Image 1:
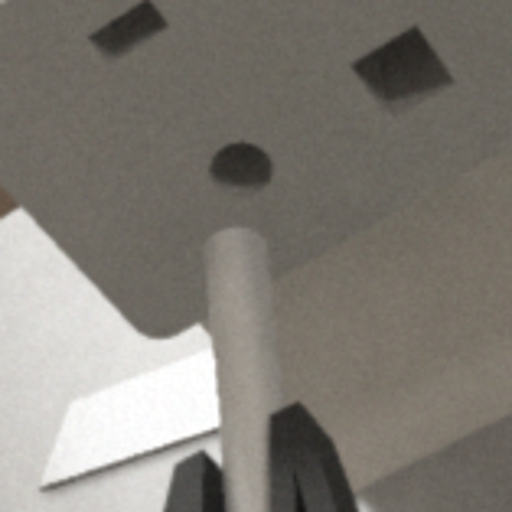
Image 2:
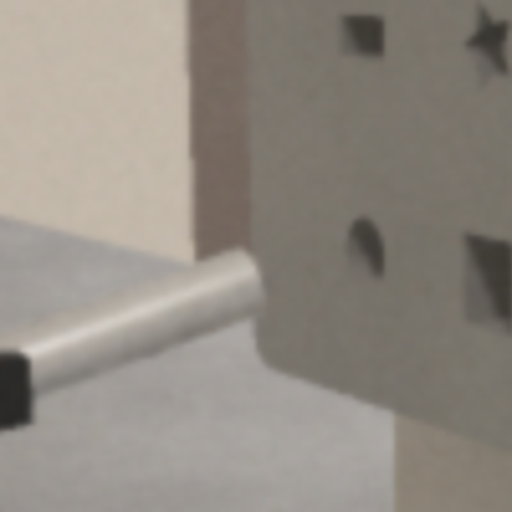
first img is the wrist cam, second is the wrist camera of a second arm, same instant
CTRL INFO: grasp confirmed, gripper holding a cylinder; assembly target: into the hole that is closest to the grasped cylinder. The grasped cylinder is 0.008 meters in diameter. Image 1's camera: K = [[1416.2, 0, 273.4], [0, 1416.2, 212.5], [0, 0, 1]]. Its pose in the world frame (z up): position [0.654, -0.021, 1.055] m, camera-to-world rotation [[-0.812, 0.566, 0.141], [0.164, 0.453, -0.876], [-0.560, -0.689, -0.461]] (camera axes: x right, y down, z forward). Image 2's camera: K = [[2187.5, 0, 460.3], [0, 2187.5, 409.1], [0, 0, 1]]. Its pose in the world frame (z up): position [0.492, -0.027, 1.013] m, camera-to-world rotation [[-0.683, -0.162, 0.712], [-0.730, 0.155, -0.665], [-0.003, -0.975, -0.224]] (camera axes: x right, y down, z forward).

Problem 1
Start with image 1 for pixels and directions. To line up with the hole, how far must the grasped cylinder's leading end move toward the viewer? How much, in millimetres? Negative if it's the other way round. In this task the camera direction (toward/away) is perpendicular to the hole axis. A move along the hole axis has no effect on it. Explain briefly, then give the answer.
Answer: Image 1: tip at (234, 242), hole at (241, 170)
Image 2: tip at (257, 278), hole at (365, 254)
Let g be the gap along the axis, d the offset away from image 1's camera, and s the offset to the right in image 1
s ≈ -0.9 mm
In image 1 it looks 9.1 mm out along the axis: 0.52 g + 0.86 d = 9.1
In image 2 it looks 12.3 mm out along the axis: 0.86 g + 0.36 d - 0.36 s = 12.3
Solving: g = 12.7 mm, d = 2.9 mm
Answer: 2.9
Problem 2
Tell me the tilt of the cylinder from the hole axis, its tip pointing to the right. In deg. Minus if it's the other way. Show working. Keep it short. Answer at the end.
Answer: Tip at (234, 242)
30 mm back along its center line: (255, 442)
If it were straight, that would be at (234, 396)
The difference has a component of 20.8 px to the right
At about 9.05 px/mm, that's 20.8 / 9.05 = 2.3 mm
Its back end leans asin(2.3 / 30) = 4° that way, so its tip points to the left
Answer: -4
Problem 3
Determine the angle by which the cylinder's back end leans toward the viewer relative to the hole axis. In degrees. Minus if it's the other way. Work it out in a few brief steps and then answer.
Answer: Tip at (234, 242)
30 mm back along its center line: (255, 442)
If it were straight, that would be at (234, 396)
The difference has a component of 52.4 px away from the viewer
At about 6.89 px/mm, that's 52.4 / 6.89 = 7.6 mm
Its back end leans asin(7.6 / 30) = 15° that way, so its tip points toward the viewer
Answer: -15
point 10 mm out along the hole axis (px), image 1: (241, 210)
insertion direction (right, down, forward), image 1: [-0.02, -0.54, 0.84]
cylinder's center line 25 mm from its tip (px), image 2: (53, 354)
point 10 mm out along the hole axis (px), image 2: (288, 261)
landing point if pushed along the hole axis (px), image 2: (354, 268)
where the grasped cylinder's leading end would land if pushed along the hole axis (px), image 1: (234, 189)
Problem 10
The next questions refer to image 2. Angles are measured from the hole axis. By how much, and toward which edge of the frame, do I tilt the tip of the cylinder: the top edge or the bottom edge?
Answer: 13° toward the bottom edge
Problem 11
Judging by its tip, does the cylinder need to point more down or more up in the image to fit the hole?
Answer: down
